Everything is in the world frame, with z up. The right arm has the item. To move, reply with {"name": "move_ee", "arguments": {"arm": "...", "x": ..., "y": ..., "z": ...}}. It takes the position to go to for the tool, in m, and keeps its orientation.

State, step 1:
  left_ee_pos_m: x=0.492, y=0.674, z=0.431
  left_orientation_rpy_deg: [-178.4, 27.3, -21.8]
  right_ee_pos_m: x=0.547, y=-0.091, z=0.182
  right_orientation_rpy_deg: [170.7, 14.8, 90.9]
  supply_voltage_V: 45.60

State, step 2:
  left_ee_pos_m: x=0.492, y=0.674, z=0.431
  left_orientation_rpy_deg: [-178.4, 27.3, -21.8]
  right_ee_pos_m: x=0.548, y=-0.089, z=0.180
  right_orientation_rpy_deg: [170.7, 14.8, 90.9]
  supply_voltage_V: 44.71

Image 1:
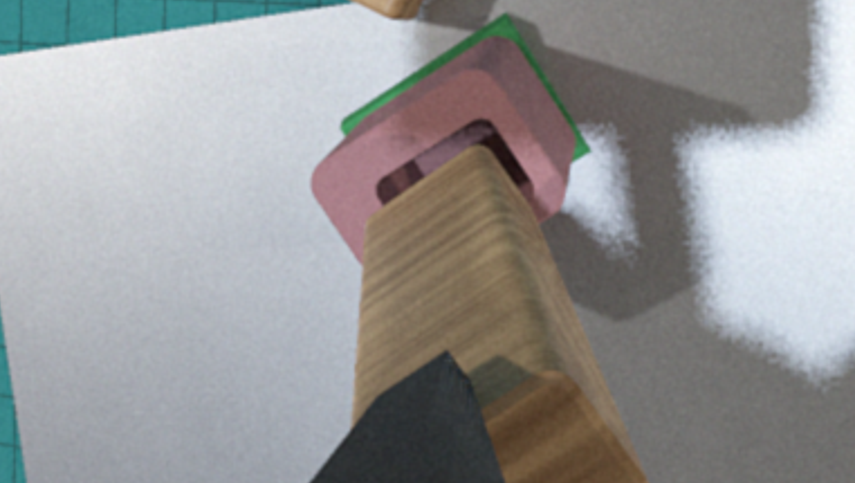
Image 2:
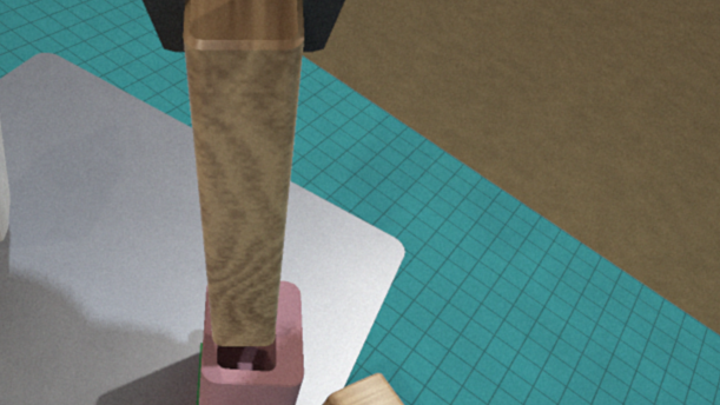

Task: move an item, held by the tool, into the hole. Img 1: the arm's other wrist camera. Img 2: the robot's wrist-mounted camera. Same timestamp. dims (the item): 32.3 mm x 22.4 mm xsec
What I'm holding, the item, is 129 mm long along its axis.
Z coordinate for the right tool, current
0.180
